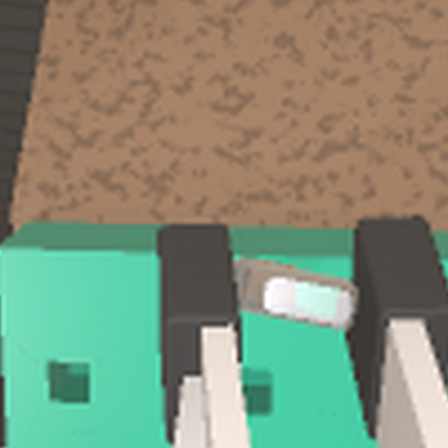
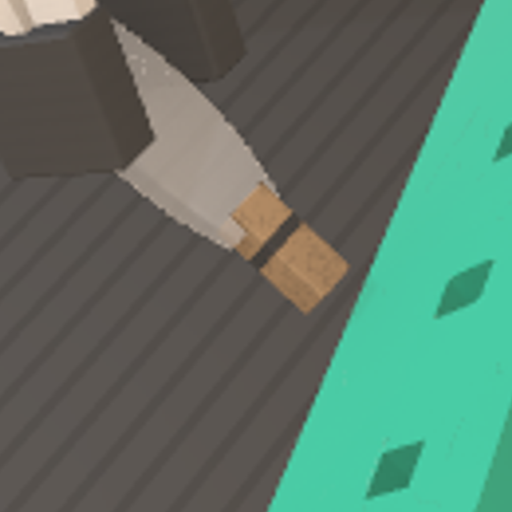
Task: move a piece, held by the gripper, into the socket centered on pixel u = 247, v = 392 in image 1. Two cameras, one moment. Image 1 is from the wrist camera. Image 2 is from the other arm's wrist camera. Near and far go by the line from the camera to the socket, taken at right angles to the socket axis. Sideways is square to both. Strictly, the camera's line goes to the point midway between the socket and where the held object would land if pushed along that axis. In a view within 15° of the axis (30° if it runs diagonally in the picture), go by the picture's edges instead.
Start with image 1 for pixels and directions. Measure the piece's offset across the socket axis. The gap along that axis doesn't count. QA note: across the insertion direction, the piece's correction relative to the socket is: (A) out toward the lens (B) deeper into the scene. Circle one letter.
B

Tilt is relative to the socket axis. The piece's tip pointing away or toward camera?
away

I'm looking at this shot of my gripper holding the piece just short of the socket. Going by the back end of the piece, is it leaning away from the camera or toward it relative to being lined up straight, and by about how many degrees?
Toward the camera, 18°

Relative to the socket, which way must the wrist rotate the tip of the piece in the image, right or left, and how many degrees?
Right, 7 degrees

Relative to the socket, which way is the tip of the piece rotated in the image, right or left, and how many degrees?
Left, 7 degrees

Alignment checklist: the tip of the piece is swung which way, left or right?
left

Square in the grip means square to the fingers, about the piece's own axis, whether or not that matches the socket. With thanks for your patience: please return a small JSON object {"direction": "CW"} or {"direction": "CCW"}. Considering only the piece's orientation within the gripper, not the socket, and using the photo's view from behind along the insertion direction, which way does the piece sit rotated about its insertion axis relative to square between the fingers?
{"direction": "CW"}

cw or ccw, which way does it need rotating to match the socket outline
ccw
